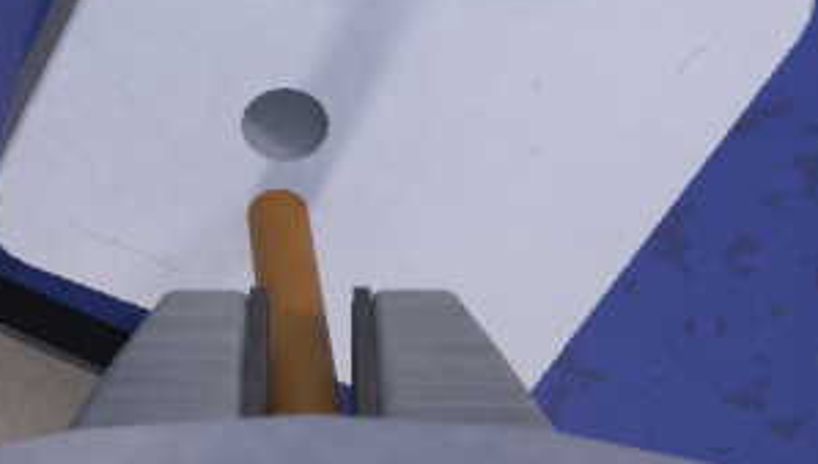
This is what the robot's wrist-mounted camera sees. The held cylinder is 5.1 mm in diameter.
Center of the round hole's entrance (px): (285, 125)
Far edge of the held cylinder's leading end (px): (277, 239)
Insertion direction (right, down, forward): [-0.01, -0.52, 0.85]
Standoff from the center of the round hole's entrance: 0.4 mm
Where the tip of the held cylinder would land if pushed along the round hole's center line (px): (277, 211)
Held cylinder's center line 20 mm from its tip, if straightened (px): (275, 381)

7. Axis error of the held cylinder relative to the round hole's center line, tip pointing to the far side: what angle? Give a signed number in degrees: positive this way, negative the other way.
1.2

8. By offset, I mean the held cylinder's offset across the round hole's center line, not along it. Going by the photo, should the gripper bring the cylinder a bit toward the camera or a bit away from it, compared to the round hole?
A bit toward the camera, 8.5 mm.

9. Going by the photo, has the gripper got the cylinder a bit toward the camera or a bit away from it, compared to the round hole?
A bit away from the camera, 8.5 mm.

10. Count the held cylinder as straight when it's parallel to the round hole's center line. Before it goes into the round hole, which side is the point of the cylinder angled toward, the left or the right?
It's angled toward the left.

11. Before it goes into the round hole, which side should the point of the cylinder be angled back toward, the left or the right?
It should be angled back toward the right.
